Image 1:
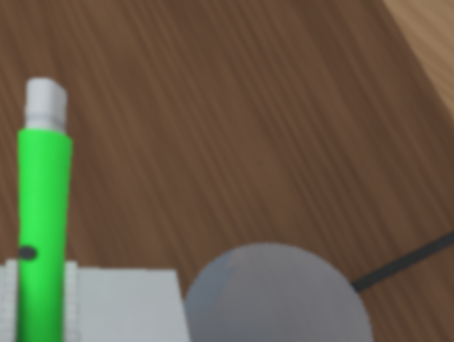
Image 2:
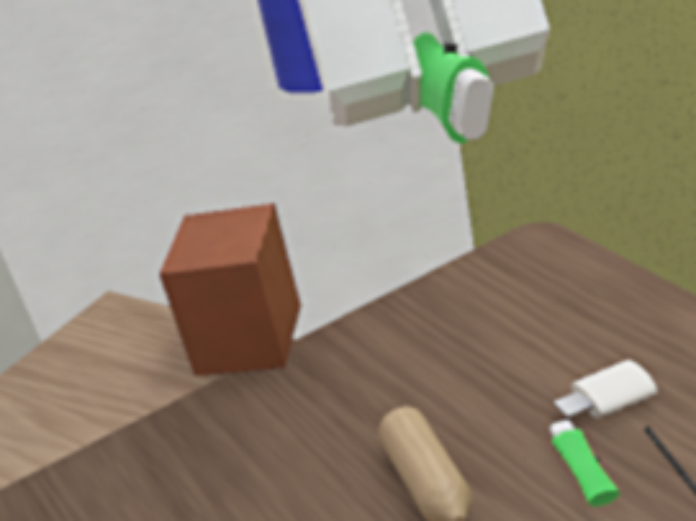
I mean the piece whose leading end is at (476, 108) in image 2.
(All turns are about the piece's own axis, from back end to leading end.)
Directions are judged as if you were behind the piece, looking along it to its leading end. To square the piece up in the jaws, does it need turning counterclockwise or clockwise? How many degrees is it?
20.6° clockwise
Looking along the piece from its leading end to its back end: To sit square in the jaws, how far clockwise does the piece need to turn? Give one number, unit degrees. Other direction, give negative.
-20.6
